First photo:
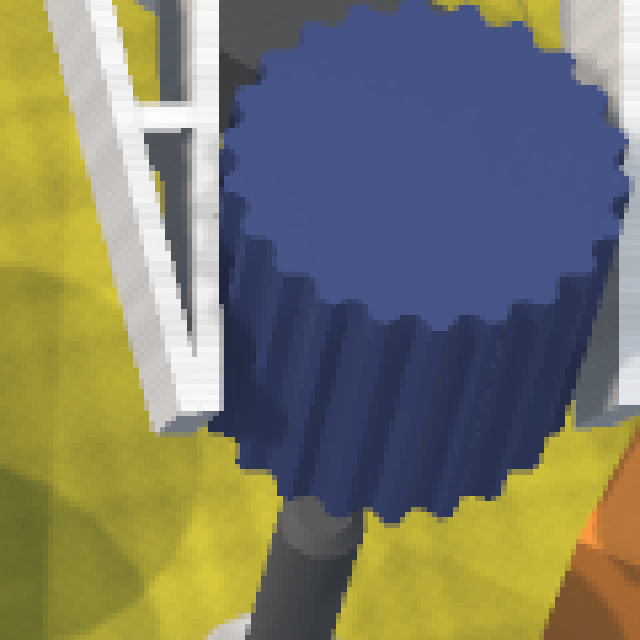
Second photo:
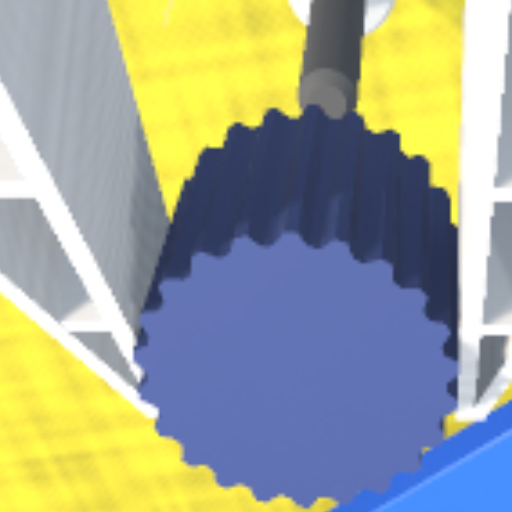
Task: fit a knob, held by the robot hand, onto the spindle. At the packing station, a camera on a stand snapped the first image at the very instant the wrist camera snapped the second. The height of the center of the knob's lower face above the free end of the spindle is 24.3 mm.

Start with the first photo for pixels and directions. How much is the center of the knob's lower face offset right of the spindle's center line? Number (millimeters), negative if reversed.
0.9

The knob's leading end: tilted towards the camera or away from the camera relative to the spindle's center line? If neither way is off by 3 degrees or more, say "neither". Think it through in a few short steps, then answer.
Leading end at (379, 362)
20 mm back along its center line: (419, 189)
If it were straight, that would be at (423, 210)
The difference has a component of 19.5 px away from the camera
At about 12.9 px/mm, that's 19.5 / 12.9 = 1.5 mm
Its back end leans asin(1.5 / 20) = 4° that way, so its leading end points towards the camera
Final answer: Towards

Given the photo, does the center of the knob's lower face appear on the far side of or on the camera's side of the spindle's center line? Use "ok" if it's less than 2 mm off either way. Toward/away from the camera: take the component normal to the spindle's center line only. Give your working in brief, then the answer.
The first photo: leading end at (379, 362), spindle at (324, 511)
The second photo: leading end at (318, 243), spindle at (327, 103)
Let g be the gap along the axis, d the offset away from the first photo's camera, and s the offset to the right in the first photo
s ≈ 0.9 mm
In the first photo it looks 11.0 mm out along the axis: 0.49 g + 0.87 d = 11.0
In the second photo it looks 12.5 mm out along the axis: 0.47 g - 0.87 d + 0.13 s = 12.5
Solving: g = 24.4 mm, d = -1.1 mm
Final answer: ok

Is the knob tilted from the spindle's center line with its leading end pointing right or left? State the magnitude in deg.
Right, 2 degrees
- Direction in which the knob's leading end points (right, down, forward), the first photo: [0.03, 0.46, 0.89]
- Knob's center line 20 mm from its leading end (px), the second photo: (301, 361)
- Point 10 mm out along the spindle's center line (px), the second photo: (321, 152)
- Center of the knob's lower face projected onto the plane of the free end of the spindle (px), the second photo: (332, 115)
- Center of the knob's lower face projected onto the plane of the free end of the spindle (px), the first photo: (332, 527)

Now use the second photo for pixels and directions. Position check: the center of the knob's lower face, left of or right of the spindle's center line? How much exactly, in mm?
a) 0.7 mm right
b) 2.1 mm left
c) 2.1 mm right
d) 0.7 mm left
a

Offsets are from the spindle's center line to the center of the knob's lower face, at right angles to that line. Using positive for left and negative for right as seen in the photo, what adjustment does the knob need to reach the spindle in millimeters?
+0.7 mm
